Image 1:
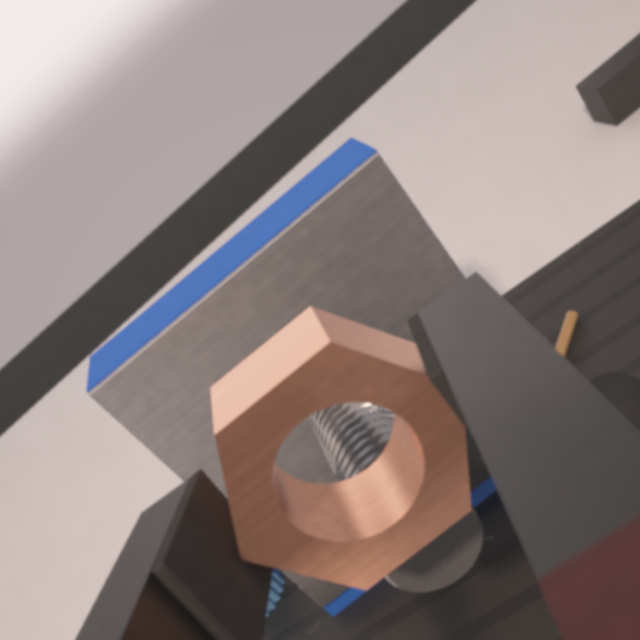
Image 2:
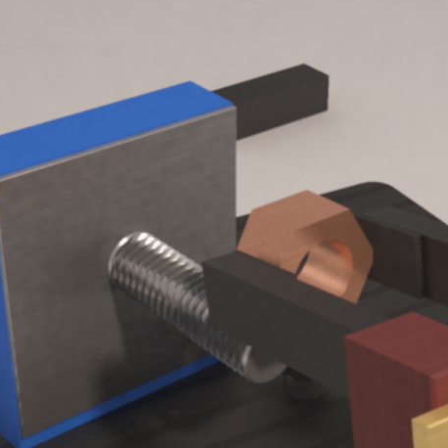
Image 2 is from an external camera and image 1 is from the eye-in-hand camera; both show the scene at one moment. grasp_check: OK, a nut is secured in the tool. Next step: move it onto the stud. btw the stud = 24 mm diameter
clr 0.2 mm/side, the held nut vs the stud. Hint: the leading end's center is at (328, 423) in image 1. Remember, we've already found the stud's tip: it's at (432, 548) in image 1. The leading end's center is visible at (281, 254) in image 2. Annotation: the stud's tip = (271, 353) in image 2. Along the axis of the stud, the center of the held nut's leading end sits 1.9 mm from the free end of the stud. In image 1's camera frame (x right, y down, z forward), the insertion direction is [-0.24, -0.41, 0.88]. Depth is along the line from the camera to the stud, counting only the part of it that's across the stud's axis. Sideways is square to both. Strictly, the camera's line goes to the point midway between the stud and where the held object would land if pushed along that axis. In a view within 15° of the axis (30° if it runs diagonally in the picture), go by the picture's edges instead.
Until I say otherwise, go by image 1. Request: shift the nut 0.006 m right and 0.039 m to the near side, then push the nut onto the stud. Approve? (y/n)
No. That move goes the wrong way. Tilt the nut's rear end 4.5° to the far side, pivoting on its leading end. Move the nut 0.006 m right and 0.039 m to the far side. Then slide it straight on.
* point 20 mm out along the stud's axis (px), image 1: (469, 611)
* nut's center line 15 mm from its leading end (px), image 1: (343, 459)
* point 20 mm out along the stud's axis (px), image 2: (311, 381)
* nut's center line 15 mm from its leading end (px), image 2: (312, 270)
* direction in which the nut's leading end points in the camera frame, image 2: [-0.70, -0.38, 0.60]
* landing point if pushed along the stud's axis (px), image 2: (277, 251)
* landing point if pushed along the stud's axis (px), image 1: (325, 419)
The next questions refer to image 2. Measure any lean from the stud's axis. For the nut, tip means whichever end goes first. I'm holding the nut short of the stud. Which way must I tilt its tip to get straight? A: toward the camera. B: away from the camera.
A
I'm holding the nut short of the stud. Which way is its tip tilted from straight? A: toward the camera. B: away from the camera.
B
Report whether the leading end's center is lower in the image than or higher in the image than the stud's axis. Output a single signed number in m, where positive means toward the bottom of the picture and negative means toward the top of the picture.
-0.029
